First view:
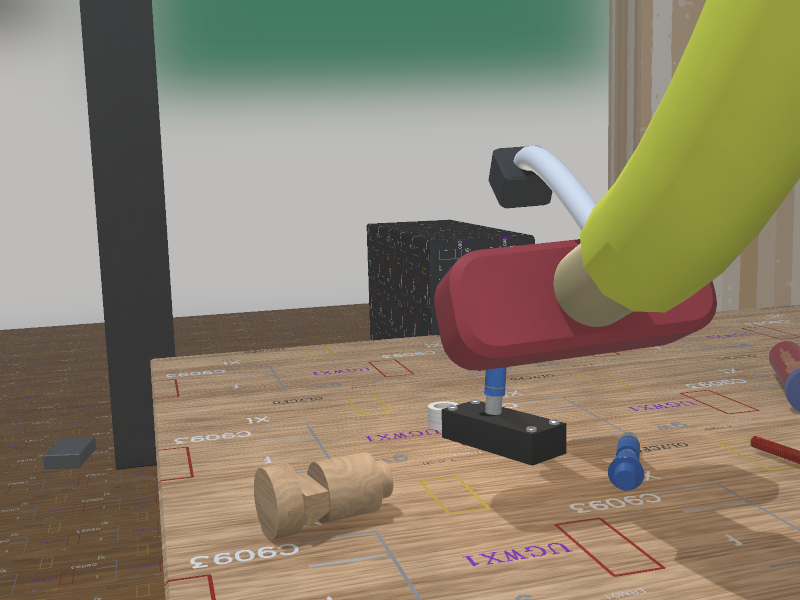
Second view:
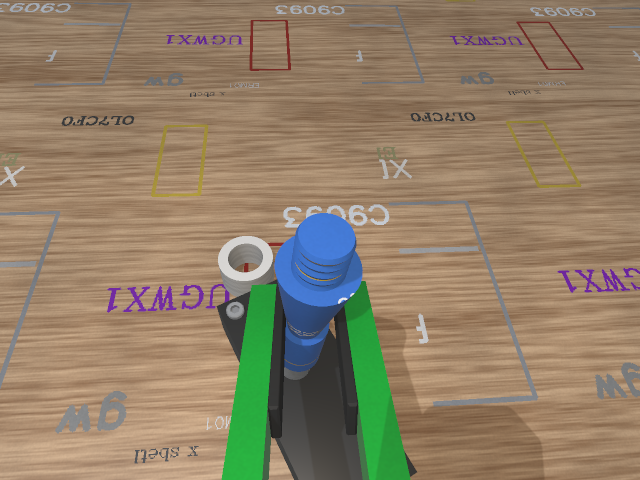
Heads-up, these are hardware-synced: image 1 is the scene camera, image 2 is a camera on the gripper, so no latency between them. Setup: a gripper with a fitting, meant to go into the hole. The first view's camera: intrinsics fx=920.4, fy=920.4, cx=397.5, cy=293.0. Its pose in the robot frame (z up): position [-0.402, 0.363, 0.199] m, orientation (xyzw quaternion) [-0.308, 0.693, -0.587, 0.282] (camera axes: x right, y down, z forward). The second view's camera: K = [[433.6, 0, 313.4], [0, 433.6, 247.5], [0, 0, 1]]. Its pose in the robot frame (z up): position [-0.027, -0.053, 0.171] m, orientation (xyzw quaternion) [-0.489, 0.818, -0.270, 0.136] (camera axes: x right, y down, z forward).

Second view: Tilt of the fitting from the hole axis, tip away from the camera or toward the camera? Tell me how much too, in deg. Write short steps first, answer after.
Tip at x=294, y=364
50 mm back along its center line: x=311, y=296
If it were straight, that would be at x=295, y=296
The difference has a component of 0.4 px away from the camera
At about 3.41 px/mm, that's 0.4 / 3.41 = 0.1 mm
Its tail end leans asin(0.1 / 50) = 0° that way
Answer: 0°
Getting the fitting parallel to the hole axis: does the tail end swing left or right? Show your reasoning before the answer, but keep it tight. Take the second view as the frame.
Tip at x=294, y=364
50 mm back along its center line: x=311, y=296
If it were straight, that would be at x=295, y=296
The difference has a component of 15.9 px right
At about 3.86 px/mm, that's 15.9 / 3.86 = 4.1 mm
Its tail end leans asin(4.1 / 50) = 5° that way, so its tip points left
Answer: Left
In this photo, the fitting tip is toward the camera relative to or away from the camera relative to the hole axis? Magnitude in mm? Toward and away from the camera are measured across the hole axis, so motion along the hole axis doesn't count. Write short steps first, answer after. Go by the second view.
The second view: tip at x=294, y=364, hole at x=287, y=357
The first view: tip at x=493, y=412, hole at x=488, y=413
Let g be the gap along the axis, d the offset away from the second view's camera, and s the offset to the right in the second view
s ≈ 2.7 mm
In the second view it looks -2.5 mm out along the axis: 0.36 g + 0.93 d - 0.02 s = -2.5
In the first view it looks 0.5 mm out along the axis: 0.96 g + 0.26 d + 0.09 s = 0.5
Solving: g = 1.1 mm, d = -3.1 mm
Answer: 3.1 mm toward
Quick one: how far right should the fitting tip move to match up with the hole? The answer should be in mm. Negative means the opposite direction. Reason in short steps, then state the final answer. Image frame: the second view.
Tip at x=294, y=364, hole at x=287, y=357
Gap along the axis ≈ 1.1 mm
Pushed straight in, it lands at x=294, y=366
Its miss has a component of 7.5 px right
Scale that way ≈ 2.81 px/mm
Offset = 7.5 / 2.81 = 2.7 mm
Answer: -2.7
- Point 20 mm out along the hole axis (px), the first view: x=487, y=385
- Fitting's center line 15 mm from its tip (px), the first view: x=494, y=391
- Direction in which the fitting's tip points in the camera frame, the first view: [-0.05, 0.99, 0.13]
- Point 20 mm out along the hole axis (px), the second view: x=286, y=335
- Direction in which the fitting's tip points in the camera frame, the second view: [-0.12, 0.57, 0.81]
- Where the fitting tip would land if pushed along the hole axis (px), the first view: x=493, y=414
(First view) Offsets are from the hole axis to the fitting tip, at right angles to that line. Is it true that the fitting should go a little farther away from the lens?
Yes
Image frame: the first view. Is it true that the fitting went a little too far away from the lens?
No
